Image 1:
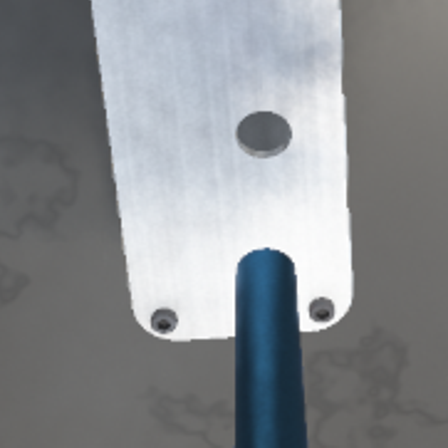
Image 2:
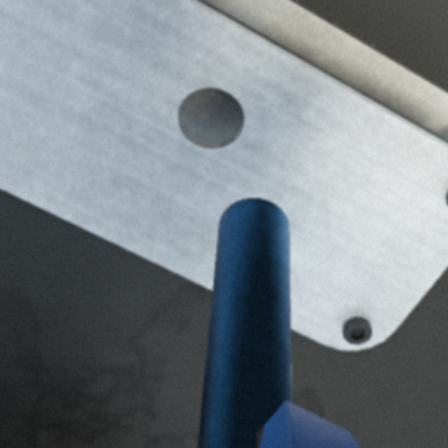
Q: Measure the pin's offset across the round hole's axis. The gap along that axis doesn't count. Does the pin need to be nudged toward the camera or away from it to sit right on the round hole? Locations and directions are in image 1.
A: Toward it
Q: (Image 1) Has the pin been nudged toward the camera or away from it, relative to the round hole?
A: Away from it
